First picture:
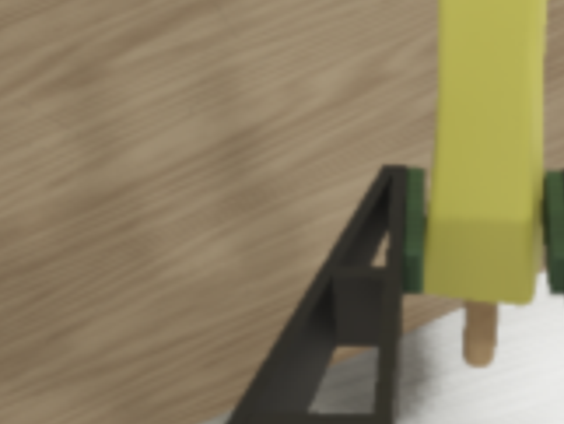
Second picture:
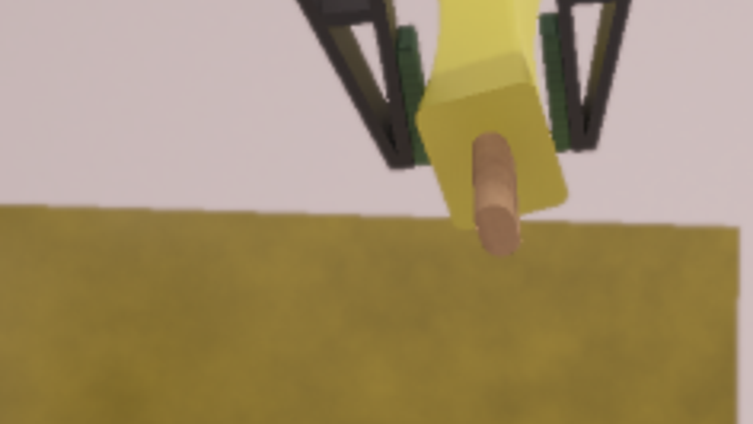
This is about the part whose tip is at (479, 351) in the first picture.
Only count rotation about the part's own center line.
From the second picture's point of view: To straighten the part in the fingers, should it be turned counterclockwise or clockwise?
Clockwise
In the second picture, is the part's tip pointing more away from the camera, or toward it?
Toward
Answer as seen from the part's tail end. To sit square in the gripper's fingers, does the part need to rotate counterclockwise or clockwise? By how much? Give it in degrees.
10° counterclockwise
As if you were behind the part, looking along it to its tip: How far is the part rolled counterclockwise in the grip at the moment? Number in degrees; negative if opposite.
-10
